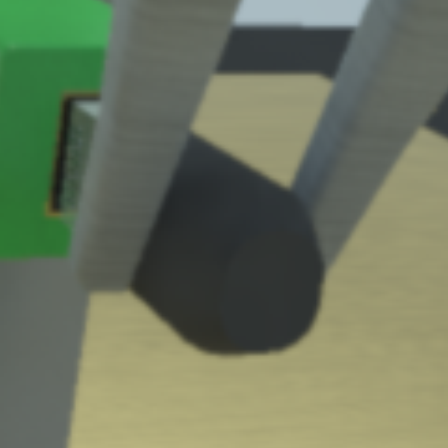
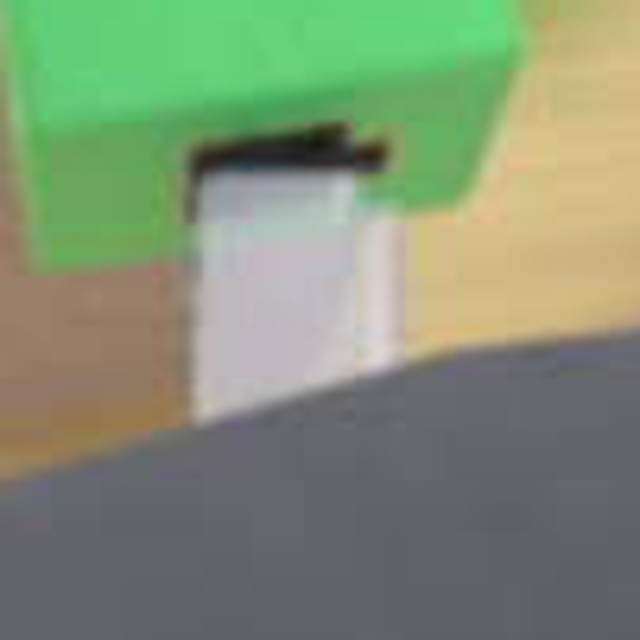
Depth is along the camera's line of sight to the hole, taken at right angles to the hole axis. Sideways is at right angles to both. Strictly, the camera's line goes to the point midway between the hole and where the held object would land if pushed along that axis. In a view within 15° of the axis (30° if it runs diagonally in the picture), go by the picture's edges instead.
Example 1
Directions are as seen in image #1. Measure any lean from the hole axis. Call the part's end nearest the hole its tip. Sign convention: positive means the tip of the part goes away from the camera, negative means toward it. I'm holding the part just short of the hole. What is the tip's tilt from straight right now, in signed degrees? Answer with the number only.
10
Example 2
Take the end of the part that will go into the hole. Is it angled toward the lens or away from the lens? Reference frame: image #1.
Away from the lens
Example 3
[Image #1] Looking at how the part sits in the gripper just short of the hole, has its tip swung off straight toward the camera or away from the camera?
Its tip has swung 10° away from the camera.
